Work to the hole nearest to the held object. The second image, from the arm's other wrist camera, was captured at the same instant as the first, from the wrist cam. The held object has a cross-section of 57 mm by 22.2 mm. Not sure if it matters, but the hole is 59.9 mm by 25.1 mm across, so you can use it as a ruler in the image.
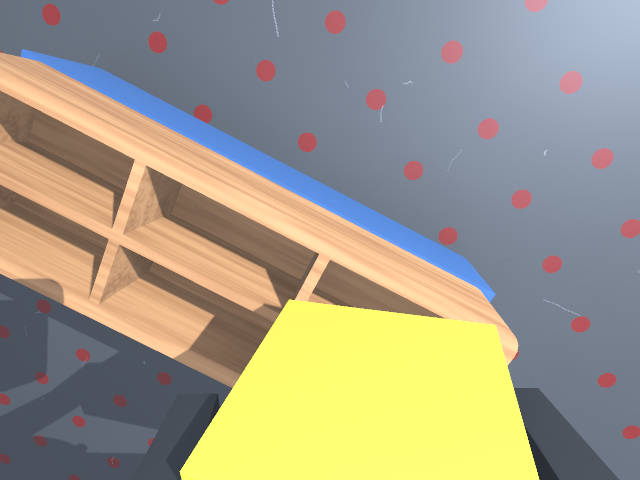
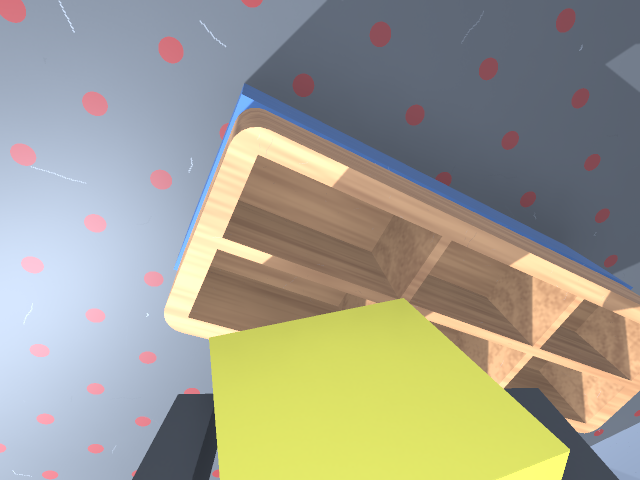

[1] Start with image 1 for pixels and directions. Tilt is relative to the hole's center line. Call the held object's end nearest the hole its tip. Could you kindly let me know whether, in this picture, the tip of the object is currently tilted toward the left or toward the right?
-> The tip is tilted toward the right.
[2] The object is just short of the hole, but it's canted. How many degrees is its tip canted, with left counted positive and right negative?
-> -10°
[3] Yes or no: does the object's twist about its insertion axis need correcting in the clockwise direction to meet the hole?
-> Yes
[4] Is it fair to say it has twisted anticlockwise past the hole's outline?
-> Yes
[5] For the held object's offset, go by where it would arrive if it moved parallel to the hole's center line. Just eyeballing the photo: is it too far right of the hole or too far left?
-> It's too far left.
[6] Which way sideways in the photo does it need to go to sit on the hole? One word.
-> right
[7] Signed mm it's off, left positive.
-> 3.6 mm
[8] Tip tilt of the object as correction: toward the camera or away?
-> As correction, the tip should be tilted 5° away from the camera.
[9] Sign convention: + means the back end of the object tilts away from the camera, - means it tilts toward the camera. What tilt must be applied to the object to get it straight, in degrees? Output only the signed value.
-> -5
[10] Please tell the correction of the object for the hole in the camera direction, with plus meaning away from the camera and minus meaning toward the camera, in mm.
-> +4.5 mm
